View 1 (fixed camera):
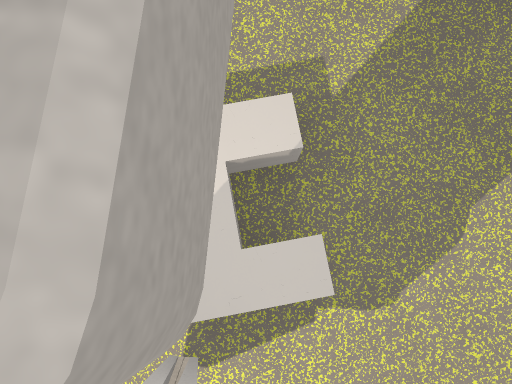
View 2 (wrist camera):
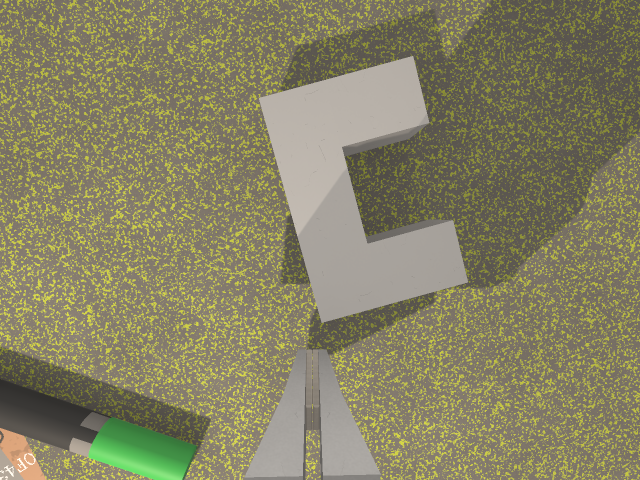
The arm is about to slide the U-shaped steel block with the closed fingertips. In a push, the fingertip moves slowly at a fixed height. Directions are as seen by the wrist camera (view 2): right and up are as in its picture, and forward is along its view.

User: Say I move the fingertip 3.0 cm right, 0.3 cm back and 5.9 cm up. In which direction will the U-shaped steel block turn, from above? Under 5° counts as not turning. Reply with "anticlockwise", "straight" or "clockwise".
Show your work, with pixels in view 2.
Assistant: The push goes from (312, 360) to (382, 226).
In view 2, it goes mostly up.
The center of mass is at (351, 197).
The push's line passes right of the center of mass.
Pushing up, right of the center of mass, turns it counterclockwise.
Answer: anticlockwise
